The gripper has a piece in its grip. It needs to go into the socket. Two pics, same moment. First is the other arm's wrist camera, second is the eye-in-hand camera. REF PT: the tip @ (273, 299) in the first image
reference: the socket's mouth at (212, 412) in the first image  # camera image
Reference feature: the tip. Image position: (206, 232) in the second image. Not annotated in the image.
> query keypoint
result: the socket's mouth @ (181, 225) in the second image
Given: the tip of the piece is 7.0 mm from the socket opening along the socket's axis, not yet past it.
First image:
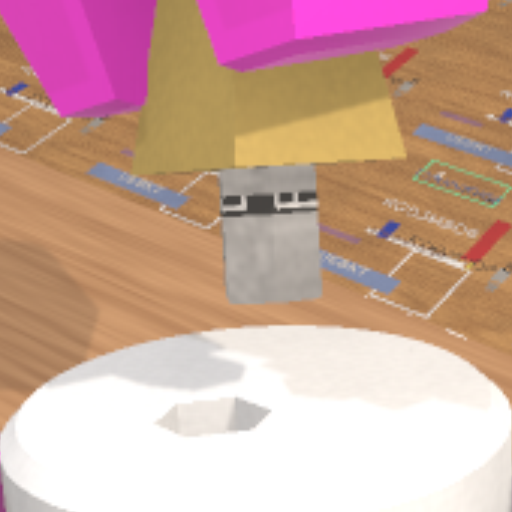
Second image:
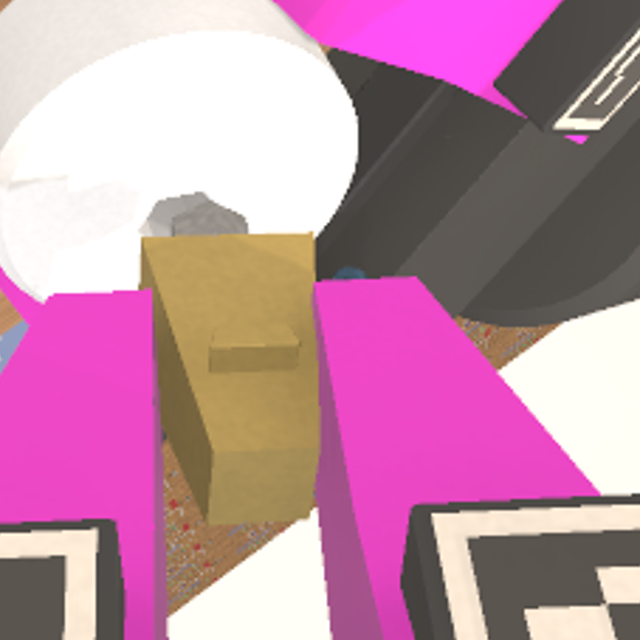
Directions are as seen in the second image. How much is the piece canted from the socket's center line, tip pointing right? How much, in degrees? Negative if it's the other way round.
7
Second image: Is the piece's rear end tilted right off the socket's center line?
no
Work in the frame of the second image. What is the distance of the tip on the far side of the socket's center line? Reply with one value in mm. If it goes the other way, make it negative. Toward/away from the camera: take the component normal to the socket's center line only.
-6
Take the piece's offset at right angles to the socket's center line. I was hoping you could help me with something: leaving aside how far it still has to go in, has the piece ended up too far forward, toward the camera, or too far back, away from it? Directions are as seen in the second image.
forward
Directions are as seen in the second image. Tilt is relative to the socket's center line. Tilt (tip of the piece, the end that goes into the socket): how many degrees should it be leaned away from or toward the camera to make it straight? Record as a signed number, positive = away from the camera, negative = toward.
-10°
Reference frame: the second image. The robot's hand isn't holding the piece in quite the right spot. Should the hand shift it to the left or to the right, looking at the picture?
It should shift it to the left.
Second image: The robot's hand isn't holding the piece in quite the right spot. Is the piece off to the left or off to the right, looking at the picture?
It's off to the right.
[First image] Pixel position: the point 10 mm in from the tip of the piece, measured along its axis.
(265, 157)
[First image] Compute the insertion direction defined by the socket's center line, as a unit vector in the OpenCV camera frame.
[0.08, 0.96, 0.29]
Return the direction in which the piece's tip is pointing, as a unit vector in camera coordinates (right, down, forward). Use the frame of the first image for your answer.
[0.06, 0.99, 0.08]
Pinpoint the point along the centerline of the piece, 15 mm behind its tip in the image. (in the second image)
(232, 348)
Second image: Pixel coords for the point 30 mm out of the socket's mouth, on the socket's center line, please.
(286, 485)
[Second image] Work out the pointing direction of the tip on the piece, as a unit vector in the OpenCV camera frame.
[-0.11, -0.57, 0.81]
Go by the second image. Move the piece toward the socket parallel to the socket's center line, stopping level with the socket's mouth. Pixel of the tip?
(184, 180)
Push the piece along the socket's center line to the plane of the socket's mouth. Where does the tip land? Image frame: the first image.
(279, 391)
